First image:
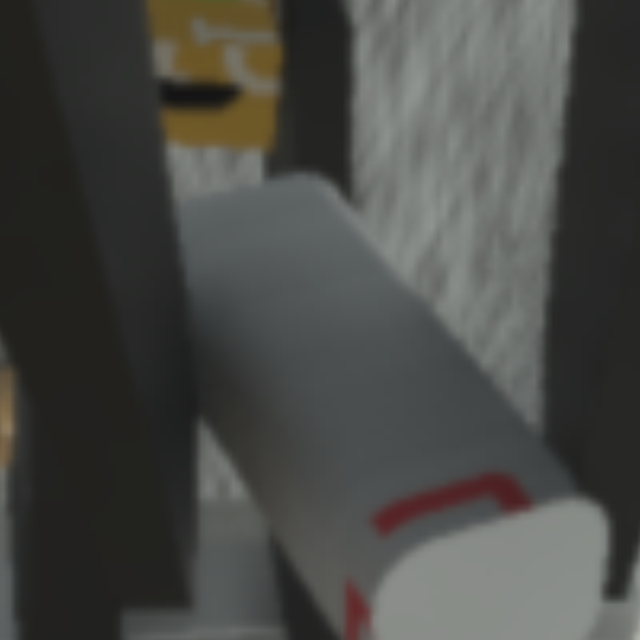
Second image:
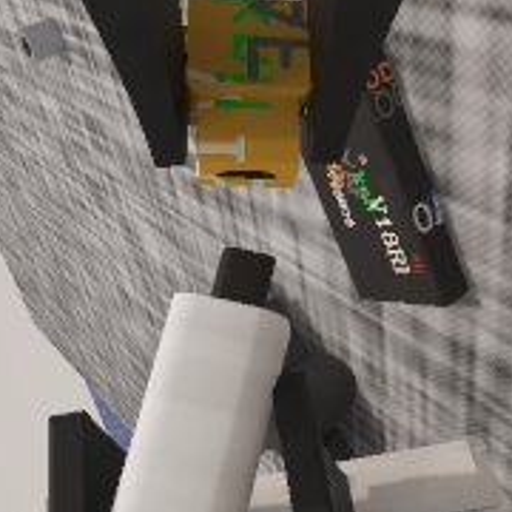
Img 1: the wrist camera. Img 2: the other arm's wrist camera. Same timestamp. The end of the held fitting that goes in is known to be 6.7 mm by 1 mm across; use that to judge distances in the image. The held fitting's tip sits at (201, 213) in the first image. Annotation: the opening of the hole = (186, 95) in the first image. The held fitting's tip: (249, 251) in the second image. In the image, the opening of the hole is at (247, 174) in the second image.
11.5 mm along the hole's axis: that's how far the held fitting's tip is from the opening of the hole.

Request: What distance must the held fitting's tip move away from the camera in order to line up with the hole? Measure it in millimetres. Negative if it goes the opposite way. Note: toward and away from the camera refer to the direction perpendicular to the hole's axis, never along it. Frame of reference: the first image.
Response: -2.3

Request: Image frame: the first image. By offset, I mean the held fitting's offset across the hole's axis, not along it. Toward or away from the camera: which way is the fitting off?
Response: Away from the camera

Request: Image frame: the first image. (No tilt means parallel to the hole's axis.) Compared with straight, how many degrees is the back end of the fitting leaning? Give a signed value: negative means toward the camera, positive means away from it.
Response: +1.8°

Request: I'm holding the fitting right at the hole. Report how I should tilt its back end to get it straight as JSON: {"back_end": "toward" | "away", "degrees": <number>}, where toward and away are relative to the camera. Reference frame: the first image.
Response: {"back_end": "toward", "degrees": 1.8}

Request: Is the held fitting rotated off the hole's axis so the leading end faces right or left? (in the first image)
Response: Left

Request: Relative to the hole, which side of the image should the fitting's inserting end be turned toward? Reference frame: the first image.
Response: Right
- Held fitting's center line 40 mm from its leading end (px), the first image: (462, 572)
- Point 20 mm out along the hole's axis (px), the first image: (218, 249)
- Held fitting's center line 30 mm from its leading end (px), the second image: (184, 500)
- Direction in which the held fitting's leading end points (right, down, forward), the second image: [0.24, -0.93, 0.27]
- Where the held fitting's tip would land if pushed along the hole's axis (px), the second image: (248, 166)
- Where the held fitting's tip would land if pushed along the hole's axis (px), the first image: (184, 129)
